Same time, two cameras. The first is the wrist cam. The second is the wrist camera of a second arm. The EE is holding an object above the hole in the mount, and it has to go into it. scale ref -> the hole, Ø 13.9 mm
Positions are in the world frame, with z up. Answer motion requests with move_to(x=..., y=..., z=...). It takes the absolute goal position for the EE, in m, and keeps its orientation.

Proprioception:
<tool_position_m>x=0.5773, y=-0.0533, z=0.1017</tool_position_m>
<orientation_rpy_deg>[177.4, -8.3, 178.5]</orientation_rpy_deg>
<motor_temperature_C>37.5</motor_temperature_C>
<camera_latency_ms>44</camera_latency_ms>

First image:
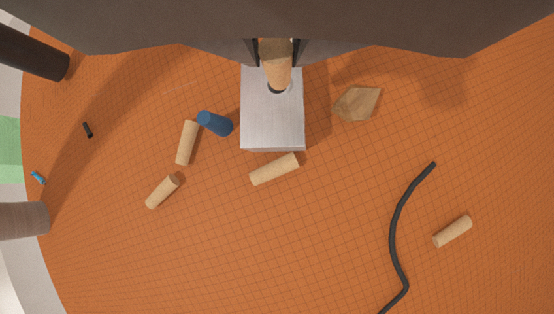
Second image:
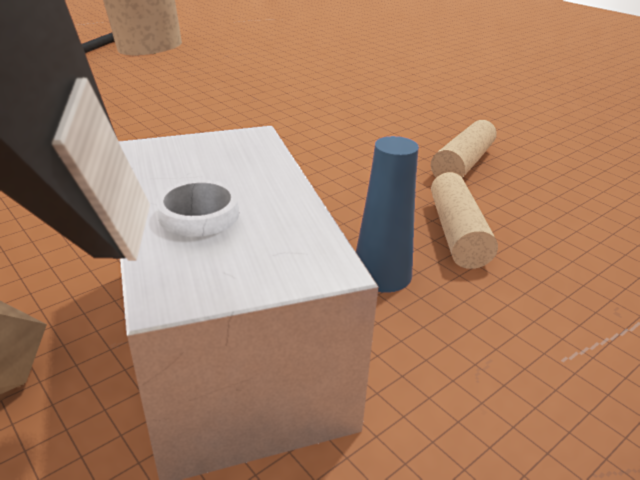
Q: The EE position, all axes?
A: x=0.5773, y=-0.0533, z=0.1017
